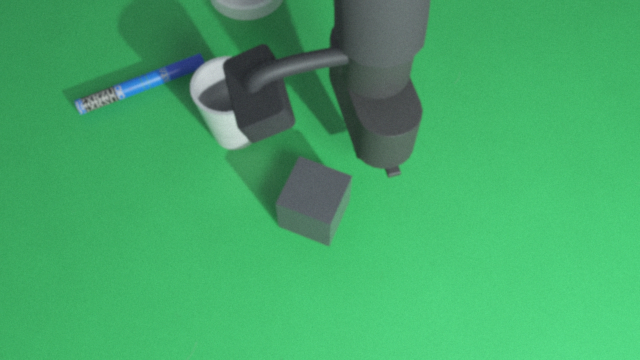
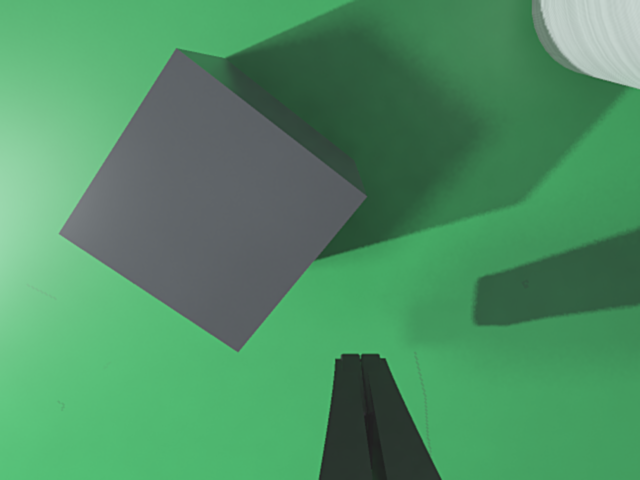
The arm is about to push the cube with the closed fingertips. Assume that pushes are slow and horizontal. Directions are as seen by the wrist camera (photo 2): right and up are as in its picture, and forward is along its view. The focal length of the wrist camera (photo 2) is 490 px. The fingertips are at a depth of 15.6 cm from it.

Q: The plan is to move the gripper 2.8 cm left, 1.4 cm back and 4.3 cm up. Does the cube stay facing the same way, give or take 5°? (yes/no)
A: yes

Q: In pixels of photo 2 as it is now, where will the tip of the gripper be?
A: (266, 244)

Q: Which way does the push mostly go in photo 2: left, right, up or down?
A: up
